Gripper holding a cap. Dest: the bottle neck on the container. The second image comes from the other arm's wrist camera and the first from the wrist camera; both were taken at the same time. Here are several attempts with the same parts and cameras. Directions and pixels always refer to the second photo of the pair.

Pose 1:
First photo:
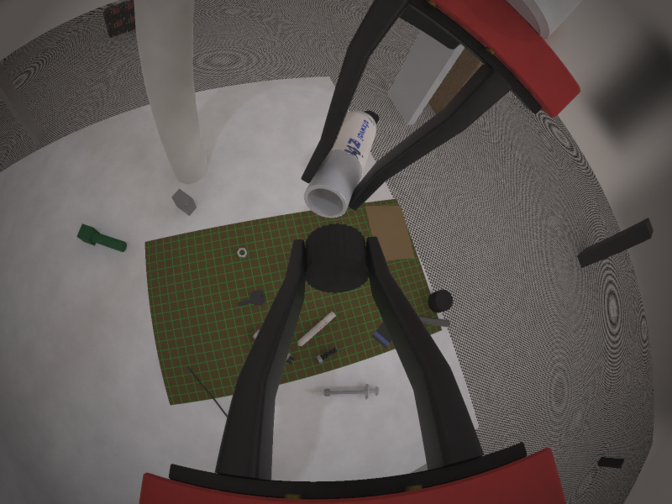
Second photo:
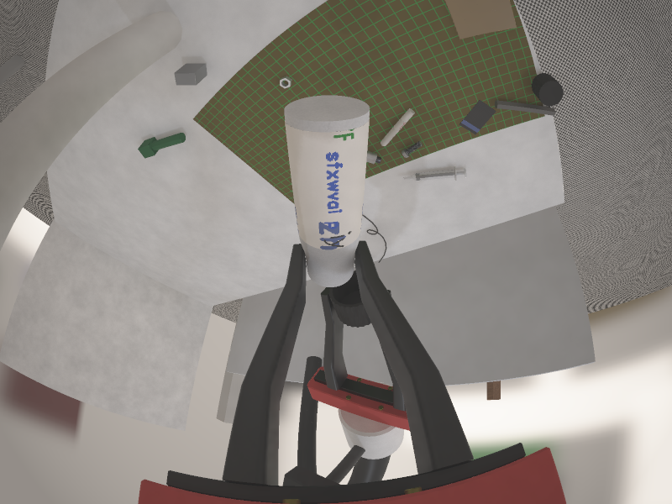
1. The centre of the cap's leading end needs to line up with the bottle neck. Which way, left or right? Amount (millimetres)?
left, 15.3 mm

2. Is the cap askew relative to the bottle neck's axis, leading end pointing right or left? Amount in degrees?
left, 15 degrees
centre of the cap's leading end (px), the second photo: (353, 287)
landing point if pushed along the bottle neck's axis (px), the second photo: (355, 266)

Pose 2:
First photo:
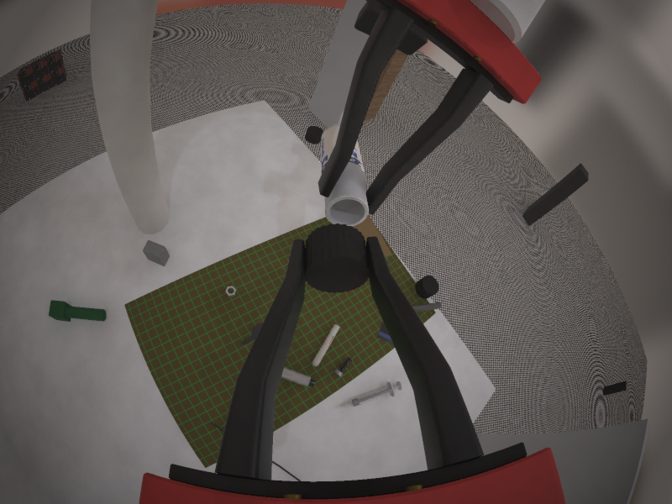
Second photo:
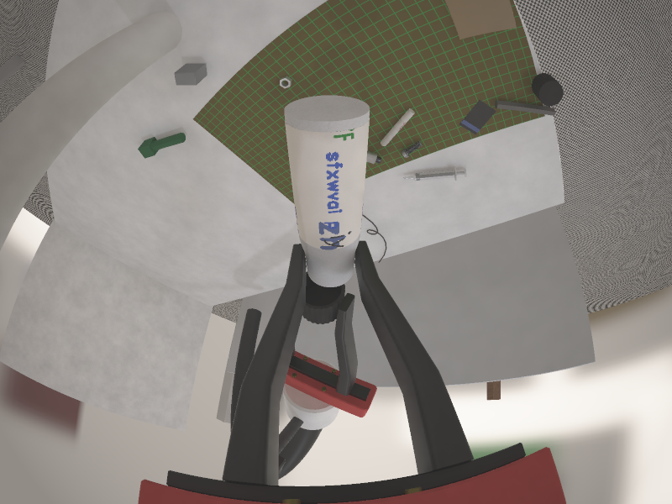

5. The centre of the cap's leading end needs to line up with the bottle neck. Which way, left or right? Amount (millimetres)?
right, 7.6 mm

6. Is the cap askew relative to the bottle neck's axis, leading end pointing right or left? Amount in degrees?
0 degrees
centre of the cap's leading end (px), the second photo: (319, 287)
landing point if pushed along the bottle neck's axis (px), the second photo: (318, 263)
